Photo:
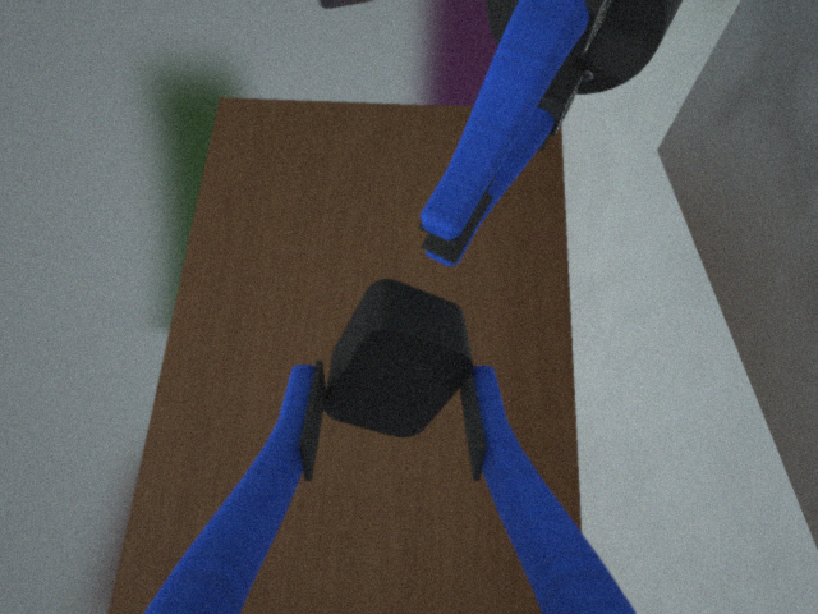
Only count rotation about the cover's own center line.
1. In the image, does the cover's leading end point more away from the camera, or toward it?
away
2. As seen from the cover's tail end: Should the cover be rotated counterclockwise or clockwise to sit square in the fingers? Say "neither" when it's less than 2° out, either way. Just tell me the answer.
counterclockwise
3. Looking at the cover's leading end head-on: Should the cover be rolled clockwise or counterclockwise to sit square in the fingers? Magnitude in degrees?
clockwise, 25°
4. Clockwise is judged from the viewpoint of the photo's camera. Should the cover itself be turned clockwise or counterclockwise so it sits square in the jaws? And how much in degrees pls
counterclockwise, 25°
